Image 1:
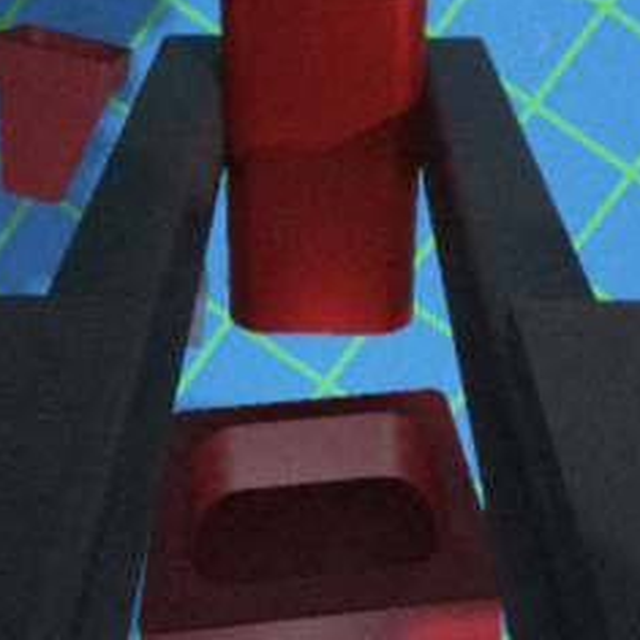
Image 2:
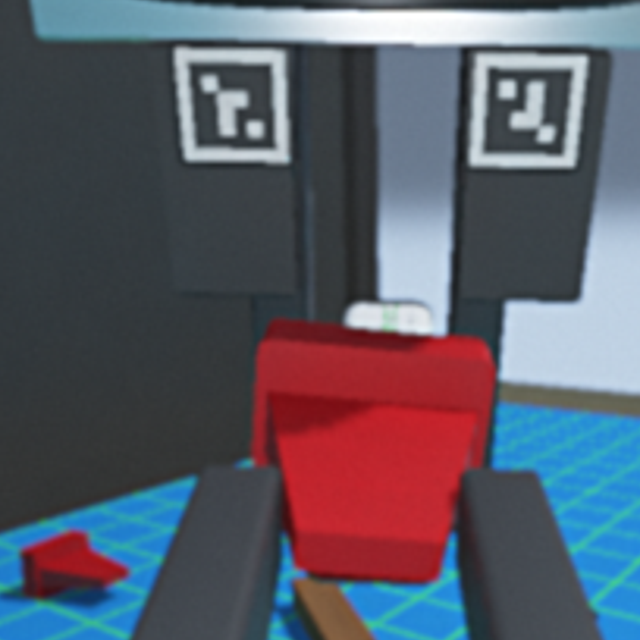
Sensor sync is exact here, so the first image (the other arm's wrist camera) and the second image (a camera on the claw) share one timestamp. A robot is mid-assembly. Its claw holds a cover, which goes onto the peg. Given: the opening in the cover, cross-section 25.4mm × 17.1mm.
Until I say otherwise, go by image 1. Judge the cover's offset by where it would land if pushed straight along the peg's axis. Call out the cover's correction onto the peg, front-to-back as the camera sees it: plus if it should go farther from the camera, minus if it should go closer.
+26.2 mm
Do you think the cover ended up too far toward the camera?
Yes
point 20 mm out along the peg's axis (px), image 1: (320, 426)
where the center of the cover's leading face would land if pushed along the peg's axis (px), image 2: (370, 400)
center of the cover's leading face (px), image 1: (315, 488)
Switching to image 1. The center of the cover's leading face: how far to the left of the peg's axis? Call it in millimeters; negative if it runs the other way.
0.5
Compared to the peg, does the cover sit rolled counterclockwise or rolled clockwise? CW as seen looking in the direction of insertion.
clockwise
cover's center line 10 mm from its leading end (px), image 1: (318, 565)
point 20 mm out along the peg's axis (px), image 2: (366, 628)
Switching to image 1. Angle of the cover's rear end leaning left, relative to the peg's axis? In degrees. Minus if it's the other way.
-2
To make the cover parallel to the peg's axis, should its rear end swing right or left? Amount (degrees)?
2 deg left
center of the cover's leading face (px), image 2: (370, 402)
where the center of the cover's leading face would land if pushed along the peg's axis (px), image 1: (315, 482)
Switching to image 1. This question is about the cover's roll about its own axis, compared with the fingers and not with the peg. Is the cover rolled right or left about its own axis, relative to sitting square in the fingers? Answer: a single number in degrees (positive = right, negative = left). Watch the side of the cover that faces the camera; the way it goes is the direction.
5
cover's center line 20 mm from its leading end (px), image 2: (369, 460)
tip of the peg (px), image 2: (371, 552)
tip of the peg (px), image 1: (321, 305)
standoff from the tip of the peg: 0.8 mm
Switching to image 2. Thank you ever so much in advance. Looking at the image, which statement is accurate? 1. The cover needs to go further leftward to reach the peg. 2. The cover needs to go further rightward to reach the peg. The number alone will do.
2
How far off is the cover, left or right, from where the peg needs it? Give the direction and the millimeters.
2.2 mm left
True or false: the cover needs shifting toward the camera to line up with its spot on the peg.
False
